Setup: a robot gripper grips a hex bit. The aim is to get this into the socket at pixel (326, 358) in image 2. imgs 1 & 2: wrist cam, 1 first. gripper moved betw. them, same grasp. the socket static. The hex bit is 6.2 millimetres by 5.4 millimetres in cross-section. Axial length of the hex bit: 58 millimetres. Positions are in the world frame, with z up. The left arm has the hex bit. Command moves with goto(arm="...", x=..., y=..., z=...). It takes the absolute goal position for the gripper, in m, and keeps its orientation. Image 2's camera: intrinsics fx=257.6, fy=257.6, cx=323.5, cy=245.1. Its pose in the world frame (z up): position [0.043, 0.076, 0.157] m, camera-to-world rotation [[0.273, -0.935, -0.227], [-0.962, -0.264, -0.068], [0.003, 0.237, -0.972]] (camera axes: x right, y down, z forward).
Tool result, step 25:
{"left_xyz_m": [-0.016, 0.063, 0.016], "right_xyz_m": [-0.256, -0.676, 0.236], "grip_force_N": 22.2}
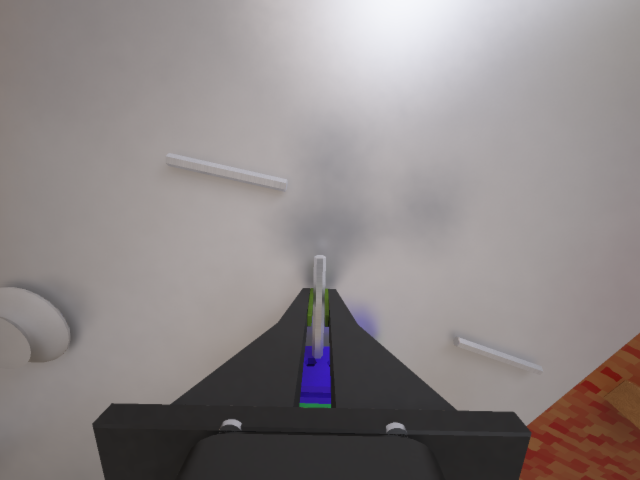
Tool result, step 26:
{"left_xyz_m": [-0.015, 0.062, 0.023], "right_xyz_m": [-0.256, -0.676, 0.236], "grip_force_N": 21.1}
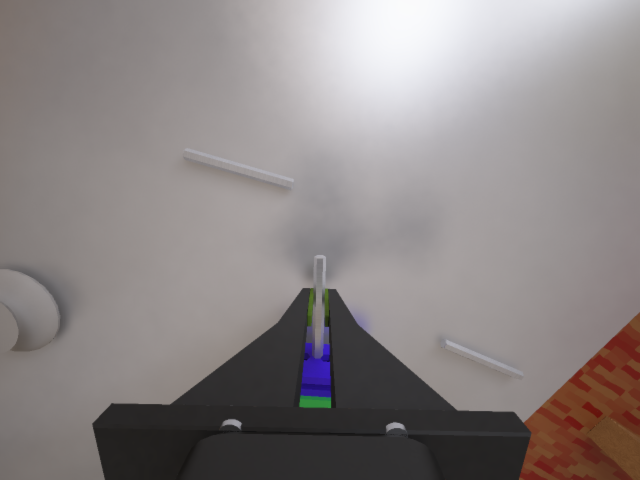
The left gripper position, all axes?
[-0.015, 0.062, 0.023]

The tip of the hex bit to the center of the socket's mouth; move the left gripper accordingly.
goto(arm="left", x=-0.015, y=0.057, z=0.023)

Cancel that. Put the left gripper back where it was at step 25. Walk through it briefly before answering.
Now at [-0.015, 0.062, 0.023]
Move by [-0.001, 0.001, -0.007]
x: -0.015 - 0.001 = -0.016
y: 0.062 + 0.001 = 0.063
z: 0.023 - 0.007 = 0.016
Answer: goto(arm="left", x=-0.016, y=0.063, z=0.016)
